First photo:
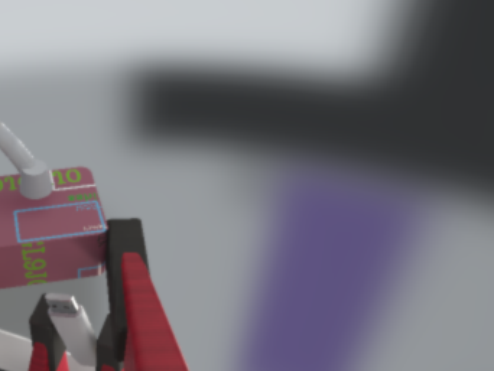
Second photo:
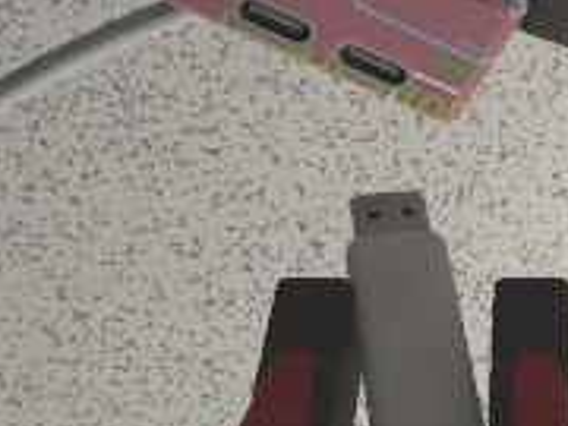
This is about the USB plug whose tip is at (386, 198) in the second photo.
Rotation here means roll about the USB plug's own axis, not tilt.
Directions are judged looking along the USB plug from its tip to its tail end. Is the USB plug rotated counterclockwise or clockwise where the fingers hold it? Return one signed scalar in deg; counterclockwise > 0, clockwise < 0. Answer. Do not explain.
6.7

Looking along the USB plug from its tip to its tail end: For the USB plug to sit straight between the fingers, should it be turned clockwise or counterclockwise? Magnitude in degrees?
clockwise, 6.7°

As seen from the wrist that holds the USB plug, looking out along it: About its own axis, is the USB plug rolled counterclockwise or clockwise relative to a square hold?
clockwise
